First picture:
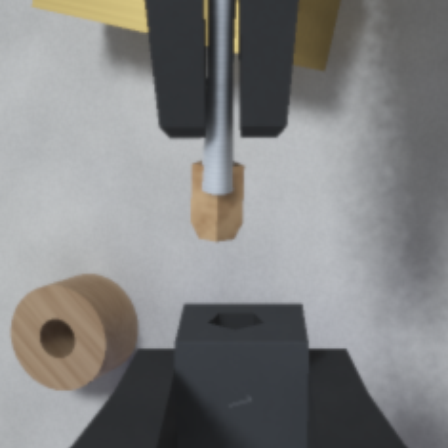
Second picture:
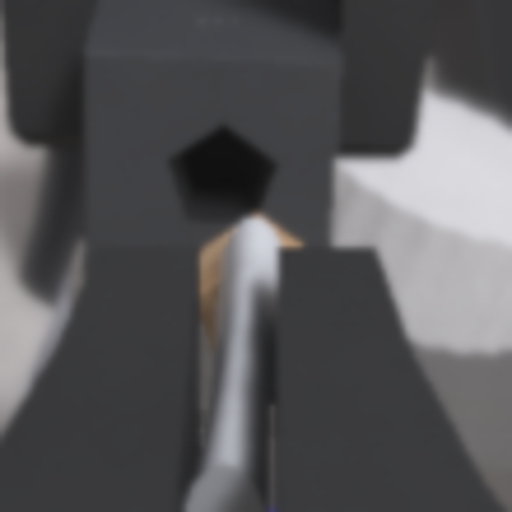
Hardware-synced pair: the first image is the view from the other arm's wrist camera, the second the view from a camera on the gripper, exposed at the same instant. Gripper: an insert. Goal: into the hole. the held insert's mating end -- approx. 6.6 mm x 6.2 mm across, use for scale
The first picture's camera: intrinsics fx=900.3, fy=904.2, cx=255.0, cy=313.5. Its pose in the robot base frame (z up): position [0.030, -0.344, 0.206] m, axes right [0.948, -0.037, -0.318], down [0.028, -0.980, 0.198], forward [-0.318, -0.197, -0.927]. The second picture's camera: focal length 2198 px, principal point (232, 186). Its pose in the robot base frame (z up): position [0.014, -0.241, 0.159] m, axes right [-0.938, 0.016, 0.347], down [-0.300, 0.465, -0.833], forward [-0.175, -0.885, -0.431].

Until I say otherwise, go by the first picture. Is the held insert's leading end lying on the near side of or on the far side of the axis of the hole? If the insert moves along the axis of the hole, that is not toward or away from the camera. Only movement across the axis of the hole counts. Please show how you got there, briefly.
The first picture: tip at (216, 237), hole at (235, 320)
The second picture: tip at (258, 252), hole at (222, 178)
Let g be the gap along the axis, d the offset away from the first picture's camera, and s the offset to the right in the first picture
s ≈ -2.4 mm
In the first picture it looks 10.5 mm out along the axis: 0.95 g + 0.32 d = 10.5
In the second picture it looks 4.4 mm out along the axis: 0.35 g + 0.94 d + 0.06 s = 4.4
Solving: g = 10.8 mm, d = 0.8 mm
So: far side
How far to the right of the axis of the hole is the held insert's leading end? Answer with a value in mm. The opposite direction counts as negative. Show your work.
Tip at (216, 237), hole at (235, 320)
Gap along the axis ≈ 10.9 mm
Pushed straight in, it lands at (217, 318)
Its miss has a component of 18.3 px left
Scale that way ≈ 7.6 px/mm
Offset = 18.3 / 7.6 = 2.4 mm
So: -2.4
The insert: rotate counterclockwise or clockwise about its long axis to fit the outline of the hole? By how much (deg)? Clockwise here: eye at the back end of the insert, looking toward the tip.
2° clockwise
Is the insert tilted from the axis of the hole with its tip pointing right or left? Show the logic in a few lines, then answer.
Tip at (216, 237)
20 mm back along its center line: (220, 76)
If it were straight, that would be at (214, 76)
The difference has a component of 5.9 px right
At about 8.25 px/mm, that's 5.9 / 8.25 = 0.7 mm
Its back end leans asin(0.7 / 20) = 2° that way, so its tip points left
So: left
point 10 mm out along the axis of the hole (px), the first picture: (235, 245)
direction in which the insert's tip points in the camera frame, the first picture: [-0.04, 0.95, 0.30]
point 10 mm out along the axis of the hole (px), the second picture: (218, 235)
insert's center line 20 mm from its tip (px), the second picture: (242, 402)
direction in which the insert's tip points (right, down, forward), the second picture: [0.05, -0.36, 0.93]
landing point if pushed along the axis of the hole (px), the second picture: (259, 189)
